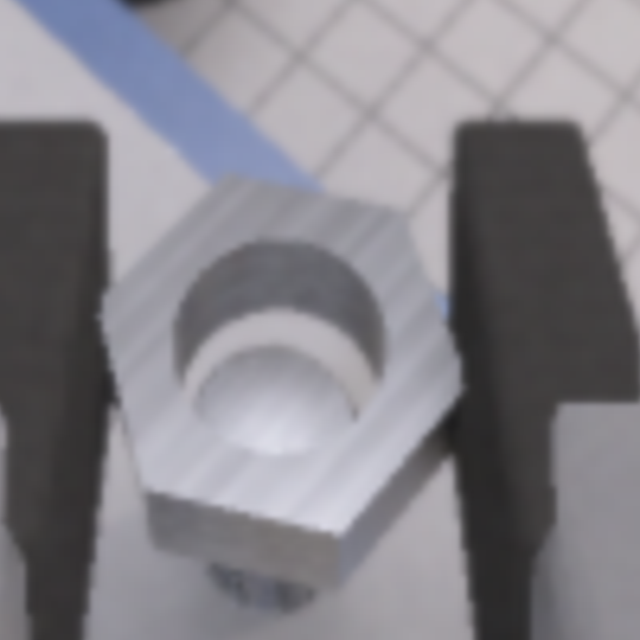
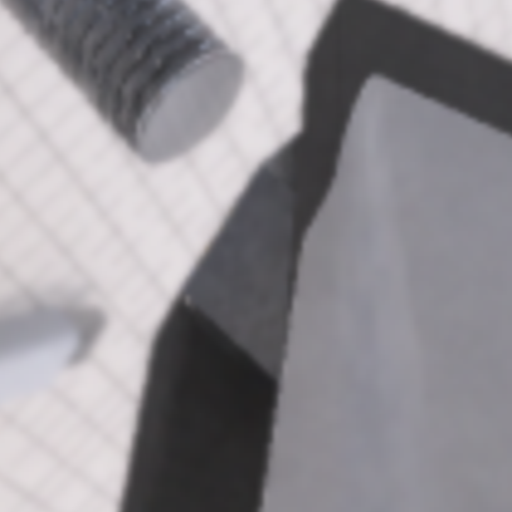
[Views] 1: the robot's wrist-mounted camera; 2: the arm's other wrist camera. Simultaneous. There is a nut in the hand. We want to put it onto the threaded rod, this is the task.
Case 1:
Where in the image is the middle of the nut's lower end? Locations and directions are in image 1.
(279,410)
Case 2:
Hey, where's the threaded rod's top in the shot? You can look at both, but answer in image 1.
(272,434)
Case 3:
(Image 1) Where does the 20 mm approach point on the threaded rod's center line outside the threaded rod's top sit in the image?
(273,344)
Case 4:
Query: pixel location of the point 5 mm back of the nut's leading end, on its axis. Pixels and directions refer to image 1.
(279,371)
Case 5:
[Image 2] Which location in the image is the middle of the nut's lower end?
(270,207)
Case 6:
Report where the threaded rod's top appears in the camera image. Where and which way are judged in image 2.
(194,111)
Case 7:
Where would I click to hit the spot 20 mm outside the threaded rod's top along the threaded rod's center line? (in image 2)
(393,322)
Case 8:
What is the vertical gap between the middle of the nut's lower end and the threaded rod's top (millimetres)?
9
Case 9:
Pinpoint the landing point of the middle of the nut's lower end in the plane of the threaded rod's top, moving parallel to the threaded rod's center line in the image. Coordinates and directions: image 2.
(186,116)
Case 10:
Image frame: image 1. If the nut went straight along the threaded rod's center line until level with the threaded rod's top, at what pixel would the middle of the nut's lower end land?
(278,446)
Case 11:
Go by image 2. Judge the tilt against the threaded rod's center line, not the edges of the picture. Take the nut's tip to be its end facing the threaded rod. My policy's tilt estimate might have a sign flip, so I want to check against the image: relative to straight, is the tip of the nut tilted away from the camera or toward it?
The tip is tilted toward the camera.
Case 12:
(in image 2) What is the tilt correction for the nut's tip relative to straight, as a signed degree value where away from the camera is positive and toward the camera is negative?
+7°
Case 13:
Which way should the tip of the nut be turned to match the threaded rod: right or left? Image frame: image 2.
Right
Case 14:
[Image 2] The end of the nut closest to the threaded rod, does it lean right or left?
It leans left.
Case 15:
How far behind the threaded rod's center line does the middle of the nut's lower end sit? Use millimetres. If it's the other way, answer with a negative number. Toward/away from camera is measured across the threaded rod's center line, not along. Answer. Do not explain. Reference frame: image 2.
0
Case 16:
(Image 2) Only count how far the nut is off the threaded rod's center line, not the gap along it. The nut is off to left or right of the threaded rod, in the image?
Left
